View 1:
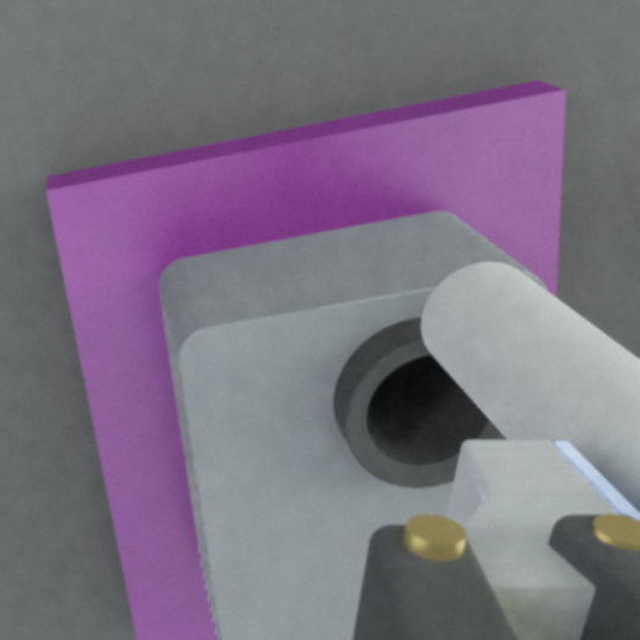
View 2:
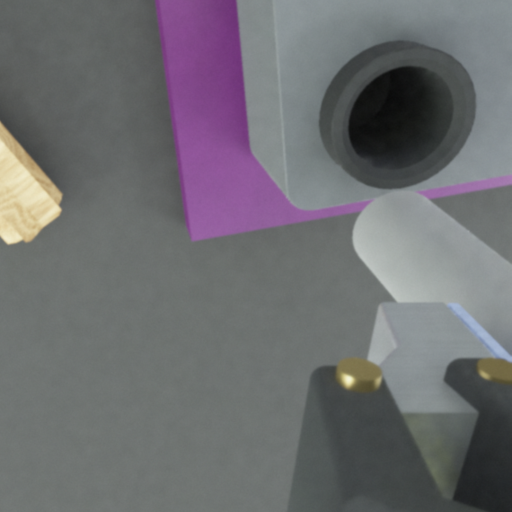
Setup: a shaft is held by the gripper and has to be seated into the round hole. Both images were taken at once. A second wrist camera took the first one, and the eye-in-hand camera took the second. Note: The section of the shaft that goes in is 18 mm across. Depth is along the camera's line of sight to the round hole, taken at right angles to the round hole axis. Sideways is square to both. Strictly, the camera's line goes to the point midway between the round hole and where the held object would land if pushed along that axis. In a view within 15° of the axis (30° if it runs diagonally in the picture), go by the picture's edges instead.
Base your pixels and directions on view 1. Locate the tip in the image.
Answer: (478, 316)

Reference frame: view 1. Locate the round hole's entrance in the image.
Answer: (432, 415)

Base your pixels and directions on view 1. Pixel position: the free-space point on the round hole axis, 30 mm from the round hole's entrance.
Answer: (500, 506)

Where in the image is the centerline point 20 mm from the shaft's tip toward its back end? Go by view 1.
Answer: (534, 367)

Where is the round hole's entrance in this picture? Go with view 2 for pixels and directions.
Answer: (403, 121)

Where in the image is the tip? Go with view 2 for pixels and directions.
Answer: (395, 230)

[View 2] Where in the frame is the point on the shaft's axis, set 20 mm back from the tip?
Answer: (434, 268)

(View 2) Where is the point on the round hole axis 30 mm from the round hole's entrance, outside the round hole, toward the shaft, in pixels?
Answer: (472, 160)

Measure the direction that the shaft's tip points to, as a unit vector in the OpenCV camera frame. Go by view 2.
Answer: [0.01, -0.45, 0.89]

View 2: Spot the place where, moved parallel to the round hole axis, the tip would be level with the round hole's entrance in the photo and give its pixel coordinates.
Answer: (381, 217)

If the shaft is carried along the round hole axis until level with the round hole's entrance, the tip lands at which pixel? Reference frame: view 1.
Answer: (460, 299)

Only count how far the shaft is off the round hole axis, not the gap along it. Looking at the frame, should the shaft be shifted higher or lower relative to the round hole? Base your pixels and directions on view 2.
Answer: Higher

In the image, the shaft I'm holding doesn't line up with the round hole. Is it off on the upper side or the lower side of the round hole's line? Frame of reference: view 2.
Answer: lower

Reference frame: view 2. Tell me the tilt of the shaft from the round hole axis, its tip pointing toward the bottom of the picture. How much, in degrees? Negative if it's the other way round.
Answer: 0

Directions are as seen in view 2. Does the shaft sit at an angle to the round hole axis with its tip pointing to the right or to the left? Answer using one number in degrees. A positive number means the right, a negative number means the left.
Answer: +1

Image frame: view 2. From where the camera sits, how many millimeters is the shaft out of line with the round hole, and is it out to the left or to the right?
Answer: 1 mm, to the left

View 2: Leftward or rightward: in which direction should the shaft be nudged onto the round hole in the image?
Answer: Rightward

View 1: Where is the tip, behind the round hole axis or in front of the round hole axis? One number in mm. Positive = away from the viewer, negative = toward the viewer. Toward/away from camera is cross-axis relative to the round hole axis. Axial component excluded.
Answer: -15

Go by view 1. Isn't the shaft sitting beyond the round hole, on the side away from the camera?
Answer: No
